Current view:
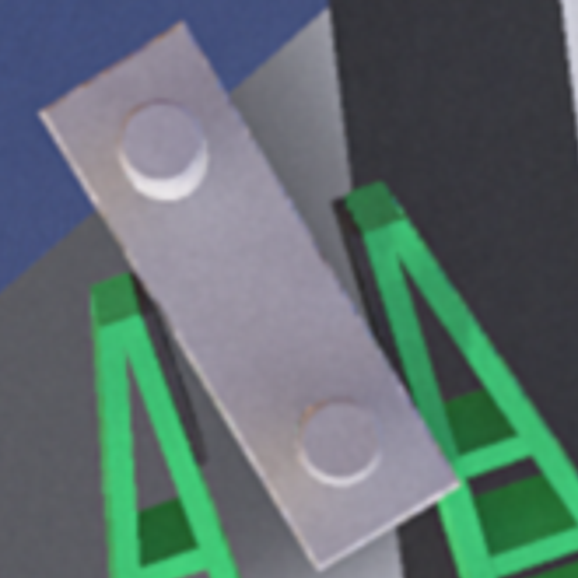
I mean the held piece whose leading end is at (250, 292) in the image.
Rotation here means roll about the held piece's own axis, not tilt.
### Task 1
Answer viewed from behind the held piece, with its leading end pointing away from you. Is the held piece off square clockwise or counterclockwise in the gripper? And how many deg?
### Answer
Clockwise, 12.0°
